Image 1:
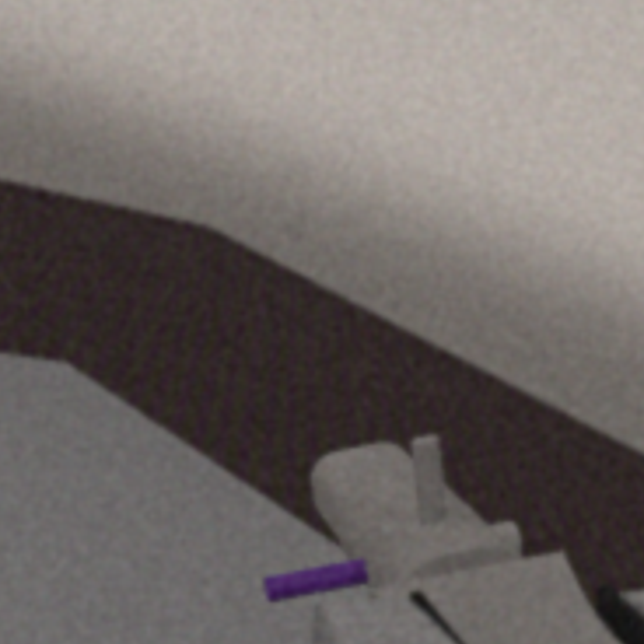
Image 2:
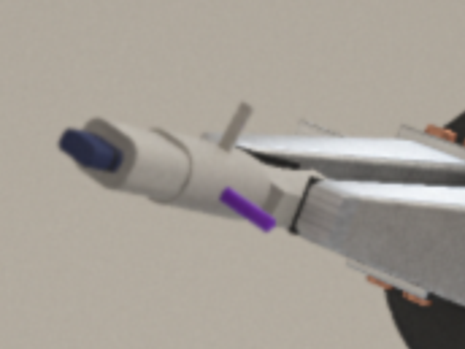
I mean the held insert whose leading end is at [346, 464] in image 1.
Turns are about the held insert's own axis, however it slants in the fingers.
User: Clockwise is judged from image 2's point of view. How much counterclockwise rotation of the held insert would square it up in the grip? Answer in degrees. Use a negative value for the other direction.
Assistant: 10
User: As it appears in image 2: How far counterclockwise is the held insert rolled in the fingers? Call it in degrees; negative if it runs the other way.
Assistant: -10
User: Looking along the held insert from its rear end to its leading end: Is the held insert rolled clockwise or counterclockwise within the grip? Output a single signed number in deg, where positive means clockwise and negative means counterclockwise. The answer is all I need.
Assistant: -10
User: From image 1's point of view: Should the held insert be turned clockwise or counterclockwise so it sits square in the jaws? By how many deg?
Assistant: clockwise, 10°
